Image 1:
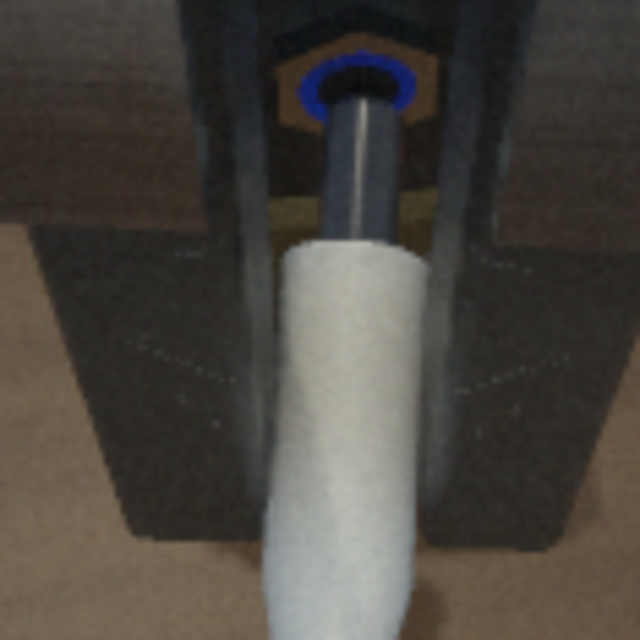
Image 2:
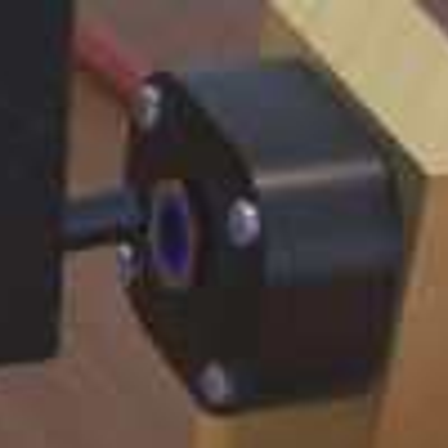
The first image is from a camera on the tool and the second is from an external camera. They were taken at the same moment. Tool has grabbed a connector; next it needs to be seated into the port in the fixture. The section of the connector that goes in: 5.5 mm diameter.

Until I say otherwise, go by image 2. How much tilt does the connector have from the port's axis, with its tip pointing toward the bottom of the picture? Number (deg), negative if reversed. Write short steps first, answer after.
Tip at [142, 209]
10 mm back along its center line: [47, 230]
If it were straight, that would be at [52, 220]
The difference has a component of 8.8 px toward the bottom of the picture
At about 9.97 px/mm, that's 8.8 / 9.97 = 0.9 mm
Its back end leans asin(0.9 / 10) = 5° that way, so its tip points toward the top of the picture
Final answer: -5
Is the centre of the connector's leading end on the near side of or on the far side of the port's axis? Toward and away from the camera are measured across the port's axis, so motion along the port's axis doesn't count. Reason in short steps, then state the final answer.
Image 2: tip at [142, 209], port at [172, 235]
Image 1: tip at [366, 108], port at [357, 90]
Let g be the gap along the axis, d the offset away from image 2's camera, and s the offset downward in image 2
s ≈ -2.9 mm
In image 2 it looks 2.8 mm out along the axis: 0.92 g + 0.39 d = 2.8
In image 1 it looks 0.4 mm across the axis (right is positive): -0.89 d + 0.45 s = 0.4
Solving: g = 3.9 mm, d = -1.9 mm
Final answer: Near side
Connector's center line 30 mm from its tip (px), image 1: [339, 545]
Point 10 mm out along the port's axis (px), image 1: [371, 216]
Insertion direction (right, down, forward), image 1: [-0.11, -0.96, 0.25]
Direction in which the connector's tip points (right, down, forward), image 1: [0.05, -1.00, 0.07]
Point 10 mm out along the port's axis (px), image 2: [83, 246]
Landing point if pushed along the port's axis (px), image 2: [177, 205]
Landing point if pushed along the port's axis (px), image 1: [360, 58]
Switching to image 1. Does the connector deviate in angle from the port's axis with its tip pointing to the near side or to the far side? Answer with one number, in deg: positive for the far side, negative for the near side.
-11
